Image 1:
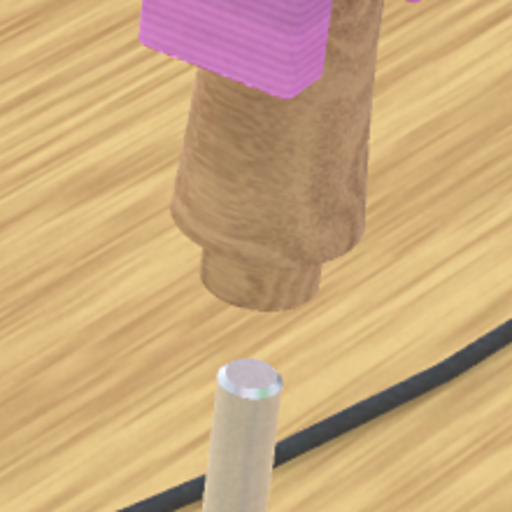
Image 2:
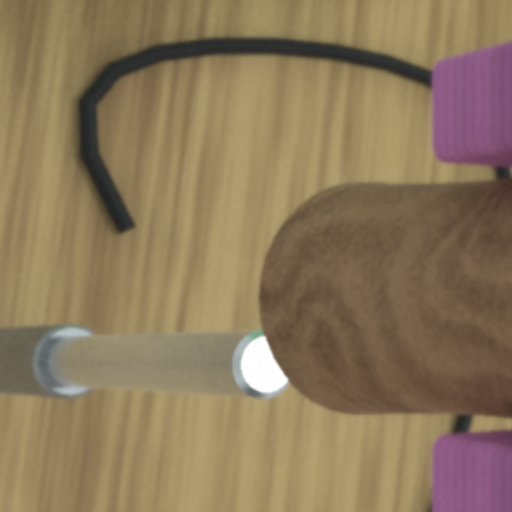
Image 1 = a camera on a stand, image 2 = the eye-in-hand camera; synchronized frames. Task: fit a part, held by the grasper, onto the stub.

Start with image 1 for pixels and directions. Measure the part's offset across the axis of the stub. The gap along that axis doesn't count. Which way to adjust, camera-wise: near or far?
Far.

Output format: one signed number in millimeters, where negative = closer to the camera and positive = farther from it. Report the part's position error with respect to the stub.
-7.0

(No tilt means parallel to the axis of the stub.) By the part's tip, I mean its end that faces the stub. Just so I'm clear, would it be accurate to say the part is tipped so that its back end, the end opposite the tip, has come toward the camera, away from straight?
No

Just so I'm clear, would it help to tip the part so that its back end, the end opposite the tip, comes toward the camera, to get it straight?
Yes
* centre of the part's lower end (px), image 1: [259, 280]
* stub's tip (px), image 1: [251, 373]
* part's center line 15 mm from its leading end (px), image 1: [274, 159]
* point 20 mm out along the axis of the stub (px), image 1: [269, 223]
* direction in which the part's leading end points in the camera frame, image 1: [-0.07, 0.86, 0.51]
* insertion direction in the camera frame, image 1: [-0.06, 0.84, 0.54]
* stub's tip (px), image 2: [267, 364]
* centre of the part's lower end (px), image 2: [320, 298]
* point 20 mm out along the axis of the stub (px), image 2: [362, 365]
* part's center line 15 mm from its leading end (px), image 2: [405, 297]
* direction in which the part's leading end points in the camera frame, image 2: [-0.60, 0.05, 0.80]
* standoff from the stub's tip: 17.2 mm
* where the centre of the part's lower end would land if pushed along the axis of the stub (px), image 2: [242, 303]
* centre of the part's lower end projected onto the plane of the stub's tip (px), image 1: [243, 410]

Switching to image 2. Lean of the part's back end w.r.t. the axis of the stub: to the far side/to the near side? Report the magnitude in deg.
0.5° to the far side

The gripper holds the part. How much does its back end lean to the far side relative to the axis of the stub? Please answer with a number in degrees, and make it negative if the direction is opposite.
0.5
